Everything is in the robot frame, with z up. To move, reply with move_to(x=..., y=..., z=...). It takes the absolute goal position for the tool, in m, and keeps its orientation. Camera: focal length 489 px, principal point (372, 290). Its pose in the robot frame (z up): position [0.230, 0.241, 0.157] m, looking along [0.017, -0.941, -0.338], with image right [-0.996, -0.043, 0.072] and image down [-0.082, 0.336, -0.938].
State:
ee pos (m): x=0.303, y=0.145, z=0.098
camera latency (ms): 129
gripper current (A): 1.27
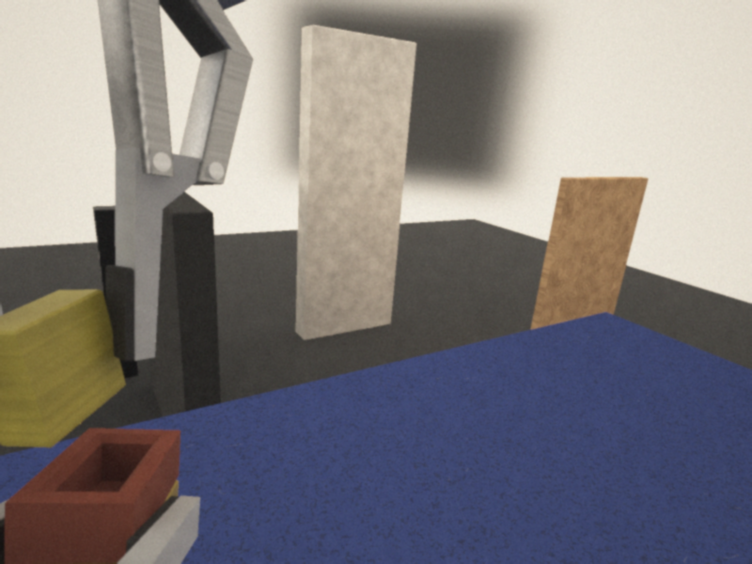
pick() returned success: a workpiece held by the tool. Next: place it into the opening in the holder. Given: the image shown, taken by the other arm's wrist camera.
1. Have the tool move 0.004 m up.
move_to(x=0.303, y=0.145, z=0.102)
